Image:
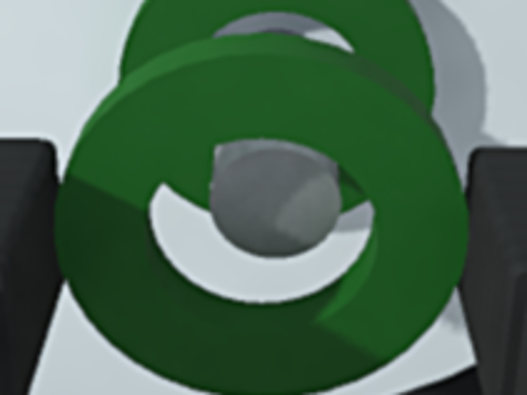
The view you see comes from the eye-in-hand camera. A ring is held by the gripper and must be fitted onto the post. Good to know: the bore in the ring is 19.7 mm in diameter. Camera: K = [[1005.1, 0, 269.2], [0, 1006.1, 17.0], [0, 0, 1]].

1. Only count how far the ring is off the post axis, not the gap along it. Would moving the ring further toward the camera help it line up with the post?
No
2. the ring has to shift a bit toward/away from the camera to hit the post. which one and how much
away, 0.8 mm
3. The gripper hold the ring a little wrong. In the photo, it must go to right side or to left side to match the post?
Right side
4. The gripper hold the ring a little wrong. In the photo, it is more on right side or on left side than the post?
Left side
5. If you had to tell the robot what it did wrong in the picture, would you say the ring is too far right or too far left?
I'd say it's too far left.
